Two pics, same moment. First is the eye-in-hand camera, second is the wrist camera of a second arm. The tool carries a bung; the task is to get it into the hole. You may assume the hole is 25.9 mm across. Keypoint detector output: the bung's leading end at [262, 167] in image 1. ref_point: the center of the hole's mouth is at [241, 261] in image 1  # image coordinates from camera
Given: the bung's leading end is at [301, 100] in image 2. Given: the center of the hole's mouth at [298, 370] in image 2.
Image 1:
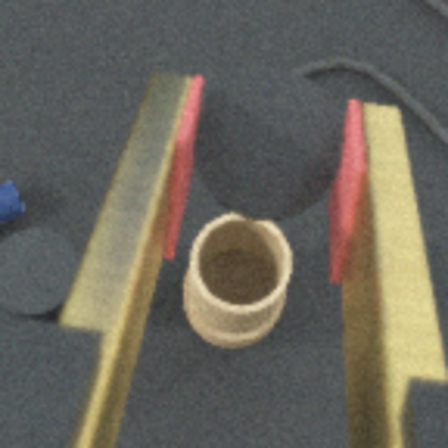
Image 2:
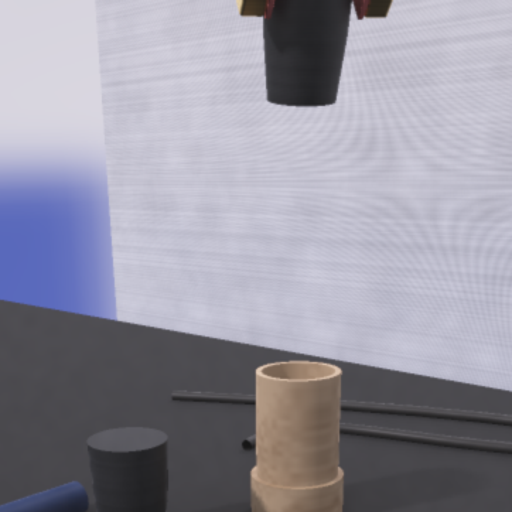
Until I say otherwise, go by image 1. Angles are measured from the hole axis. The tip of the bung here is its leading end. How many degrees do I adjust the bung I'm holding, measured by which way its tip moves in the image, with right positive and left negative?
-2°
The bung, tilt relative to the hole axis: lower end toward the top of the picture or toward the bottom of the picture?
up
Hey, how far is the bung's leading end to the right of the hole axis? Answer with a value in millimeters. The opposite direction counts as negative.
0.0
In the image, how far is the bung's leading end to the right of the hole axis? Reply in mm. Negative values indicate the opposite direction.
0.0
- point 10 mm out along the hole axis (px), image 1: [243, 253]
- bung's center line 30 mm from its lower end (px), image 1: [267, 147]
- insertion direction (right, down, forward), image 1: [-0.07, 0.39, 0.92]
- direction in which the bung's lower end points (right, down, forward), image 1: [-0.03, 0.20, 0.98]
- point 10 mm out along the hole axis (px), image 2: [298, 342]
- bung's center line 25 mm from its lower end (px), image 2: [306, 7]
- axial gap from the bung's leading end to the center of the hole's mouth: 84.9 mm
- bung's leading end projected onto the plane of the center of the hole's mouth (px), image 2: [298, 370]
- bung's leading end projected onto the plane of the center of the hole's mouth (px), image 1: [241, 261]
